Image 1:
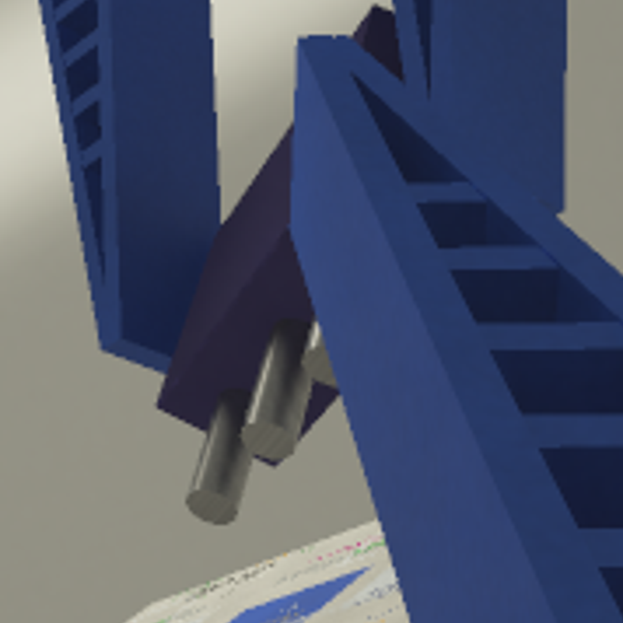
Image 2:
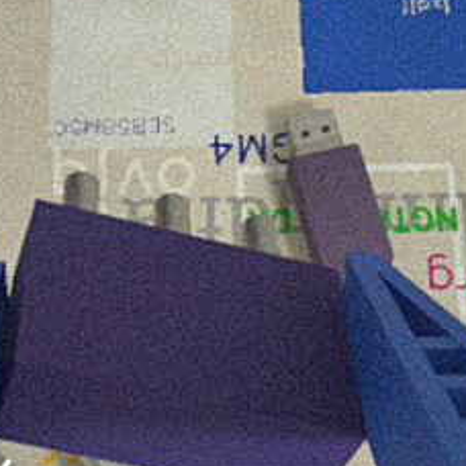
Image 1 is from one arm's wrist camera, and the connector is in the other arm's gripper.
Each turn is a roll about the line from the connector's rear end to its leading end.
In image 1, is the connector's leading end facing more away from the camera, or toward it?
toward

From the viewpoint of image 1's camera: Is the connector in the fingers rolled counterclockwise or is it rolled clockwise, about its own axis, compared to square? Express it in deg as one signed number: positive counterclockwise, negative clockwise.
19
